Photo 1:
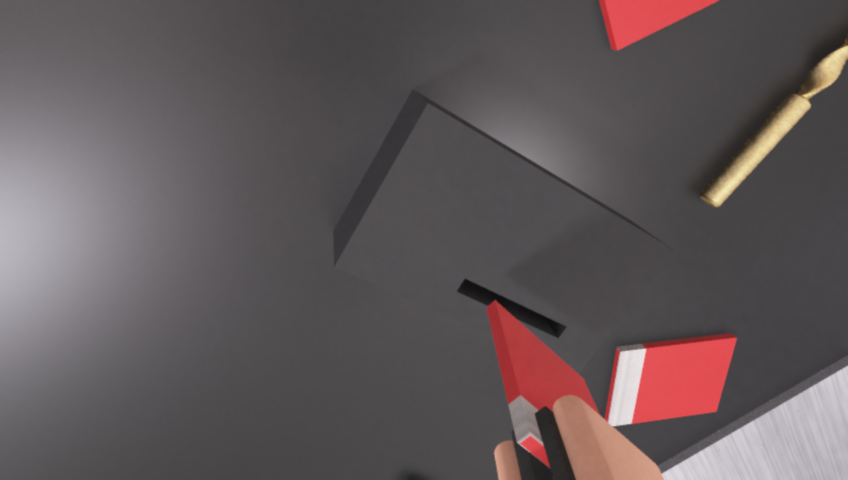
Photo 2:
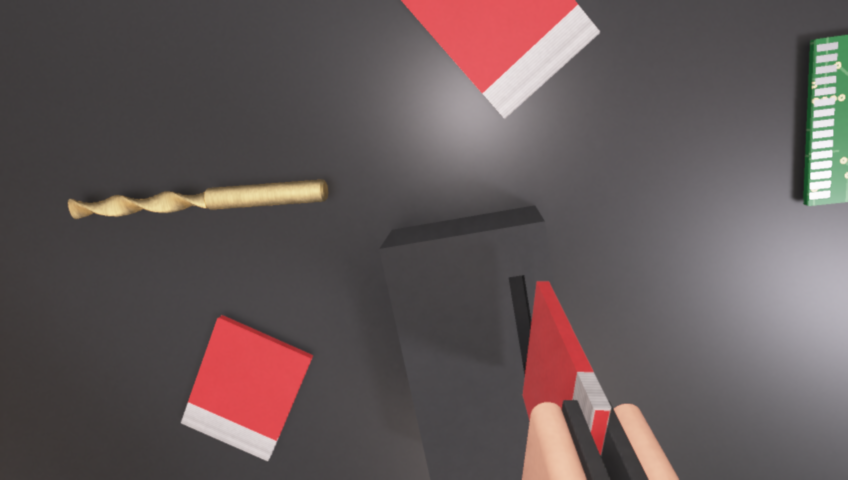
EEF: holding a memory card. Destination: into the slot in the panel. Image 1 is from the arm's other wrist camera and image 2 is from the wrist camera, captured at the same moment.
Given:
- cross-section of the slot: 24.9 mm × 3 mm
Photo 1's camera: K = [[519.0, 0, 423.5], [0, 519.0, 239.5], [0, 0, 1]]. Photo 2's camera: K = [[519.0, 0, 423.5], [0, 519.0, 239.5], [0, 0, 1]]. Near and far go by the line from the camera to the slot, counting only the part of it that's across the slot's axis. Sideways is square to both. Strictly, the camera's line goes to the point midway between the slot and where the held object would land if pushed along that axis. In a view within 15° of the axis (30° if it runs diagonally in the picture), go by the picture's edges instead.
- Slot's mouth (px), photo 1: [513, 309]
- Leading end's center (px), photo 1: [536, 343]
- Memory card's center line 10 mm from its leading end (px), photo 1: [548, 378]
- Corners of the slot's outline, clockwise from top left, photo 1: [464, 278], [567, 326], [558, 338], [456, 291]
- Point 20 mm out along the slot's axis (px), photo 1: [555, 375]
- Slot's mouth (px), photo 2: [525, 335]
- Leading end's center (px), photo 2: [534, 340]
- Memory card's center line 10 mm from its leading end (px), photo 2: [547, 375]
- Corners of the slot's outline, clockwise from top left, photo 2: [508, 277], [524, 274], [542, 391], [527, 392]
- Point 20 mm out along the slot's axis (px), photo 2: [538, 389]
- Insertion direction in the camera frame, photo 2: [0.09, -0.25, 0.96]
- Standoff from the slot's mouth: 8.1 mm
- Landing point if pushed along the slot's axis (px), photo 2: [530, 322]
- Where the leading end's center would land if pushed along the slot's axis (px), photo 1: [521, 319]
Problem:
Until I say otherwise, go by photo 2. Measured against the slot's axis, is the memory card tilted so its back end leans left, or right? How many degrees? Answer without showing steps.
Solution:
3° right
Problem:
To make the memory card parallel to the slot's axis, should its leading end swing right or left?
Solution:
Right
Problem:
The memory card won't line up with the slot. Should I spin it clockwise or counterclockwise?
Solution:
Spin it 13° counterclockwise.
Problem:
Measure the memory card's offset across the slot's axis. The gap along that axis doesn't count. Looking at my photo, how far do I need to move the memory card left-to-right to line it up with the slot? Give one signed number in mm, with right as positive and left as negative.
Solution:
-1.4 mm
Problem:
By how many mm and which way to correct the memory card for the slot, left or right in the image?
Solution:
1.4 mm left
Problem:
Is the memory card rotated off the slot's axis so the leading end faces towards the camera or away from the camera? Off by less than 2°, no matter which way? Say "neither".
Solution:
Towards
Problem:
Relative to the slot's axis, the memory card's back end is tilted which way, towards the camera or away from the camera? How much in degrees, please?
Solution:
9° away
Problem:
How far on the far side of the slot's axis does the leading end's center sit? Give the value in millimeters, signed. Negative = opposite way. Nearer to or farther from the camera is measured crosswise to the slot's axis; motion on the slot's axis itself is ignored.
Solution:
-2.5
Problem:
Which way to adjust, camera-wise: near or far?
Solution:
Far.
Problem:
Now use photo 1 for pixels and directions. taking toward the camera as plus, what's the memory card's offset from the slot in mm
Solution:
-2.9 mm
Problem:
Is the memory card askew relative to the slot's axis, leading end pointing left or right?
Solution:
Right
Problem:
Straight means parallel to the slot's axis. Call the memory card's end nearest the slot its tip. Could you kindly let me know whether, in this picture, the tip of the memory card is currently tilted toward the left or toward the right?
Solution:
The tip is tilted toward the right.
